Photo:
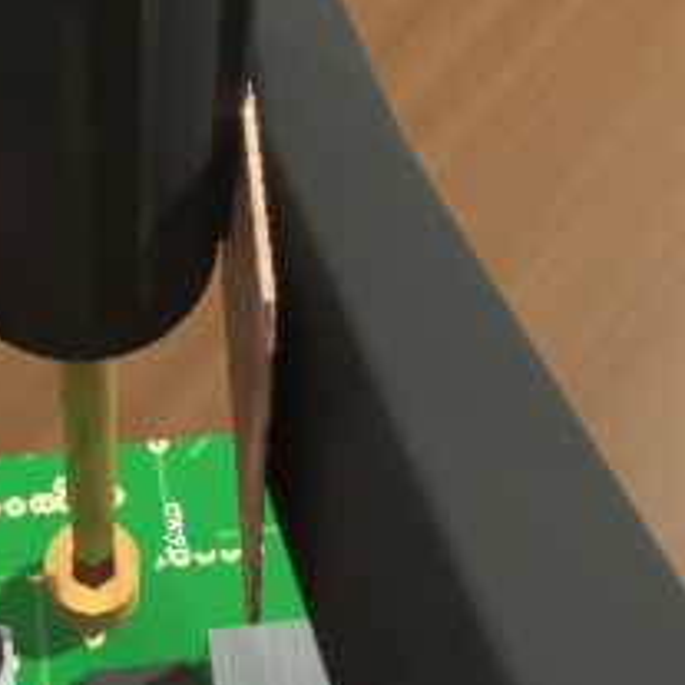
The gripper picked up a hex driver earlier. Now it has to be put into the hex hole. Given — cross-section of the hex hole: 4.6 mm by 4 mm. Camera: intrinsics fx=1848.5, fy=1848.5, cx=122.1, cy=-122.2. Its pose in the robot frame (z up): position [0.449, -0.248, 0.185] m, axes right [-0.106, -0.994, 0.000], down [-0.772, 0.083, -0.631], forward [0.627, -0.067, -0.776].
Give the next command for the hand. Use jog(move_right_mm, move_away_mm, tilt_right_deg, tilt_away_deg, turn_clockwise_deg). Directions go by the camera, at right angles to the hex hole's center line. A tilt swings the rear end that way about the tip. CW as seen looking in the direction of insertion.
jog(-0.1, 0.0, 0, 0, 0)

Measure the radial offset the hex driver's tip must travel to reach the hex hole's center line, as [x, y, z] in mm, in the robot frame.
[0.0, 0.1, 0.0]

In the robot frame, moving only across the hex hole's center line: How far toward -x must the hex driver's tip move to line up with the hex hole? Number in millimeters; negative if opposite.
0

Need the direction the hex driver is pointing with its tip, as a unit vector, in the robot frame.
[0.00, 0.00, -1.00]

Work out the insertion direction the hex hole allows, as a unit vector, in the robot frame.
[0.00, 0.00, -1.00]
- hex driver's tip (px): (92, 543)
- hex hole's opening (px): (92, 565)
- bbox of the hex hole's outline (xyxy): [70, 541, 114, 588]
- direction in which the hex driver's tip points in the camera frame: [0.00, 0.63, 0.78]
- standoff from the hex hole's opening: 6 mm
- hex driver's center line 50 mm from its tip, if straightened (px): (83, 294)
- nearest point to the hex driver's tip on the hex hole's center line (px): (91, 543)
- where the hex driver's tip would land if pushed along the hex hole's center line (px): (93, 565)
